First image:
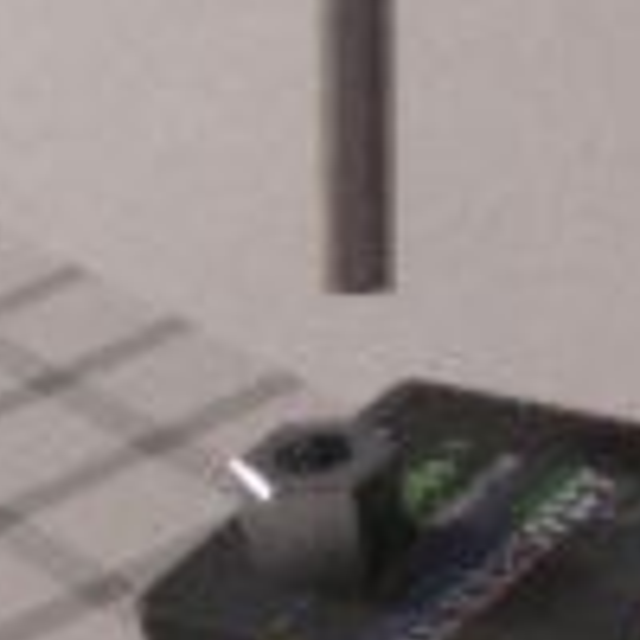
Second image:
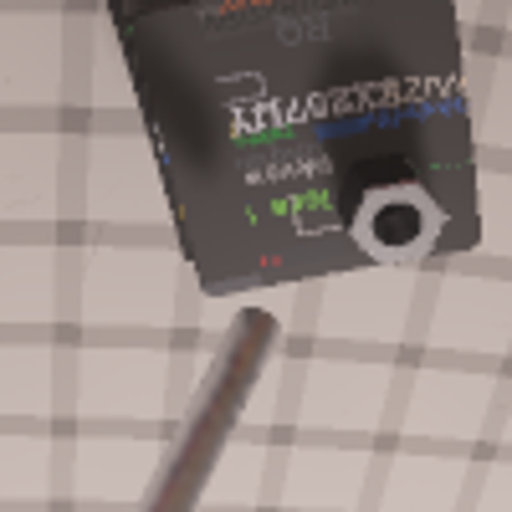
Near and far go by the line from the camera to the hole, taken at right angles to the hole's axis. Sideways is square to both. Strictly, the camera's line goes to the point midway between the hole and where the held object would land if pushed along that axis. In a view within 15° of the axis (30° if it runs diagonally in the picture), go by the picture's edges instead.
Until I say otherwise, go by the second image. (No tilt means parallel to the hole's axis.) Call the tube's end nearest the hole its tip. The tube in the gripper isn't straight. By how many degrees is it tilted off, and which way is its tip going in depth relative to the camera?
10°, tip toward the camera

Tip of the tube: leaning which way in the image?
Right

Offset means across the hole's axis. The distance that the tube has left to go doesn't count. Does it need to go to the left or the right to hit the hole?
right

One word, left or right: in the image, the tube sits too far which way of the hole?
left

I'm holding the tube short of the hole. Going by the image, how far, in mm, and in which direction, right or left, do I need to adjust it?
27.3 mm, right

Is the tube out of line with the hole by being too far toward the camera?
No

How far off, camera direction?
8.7 mm too far from the camera.
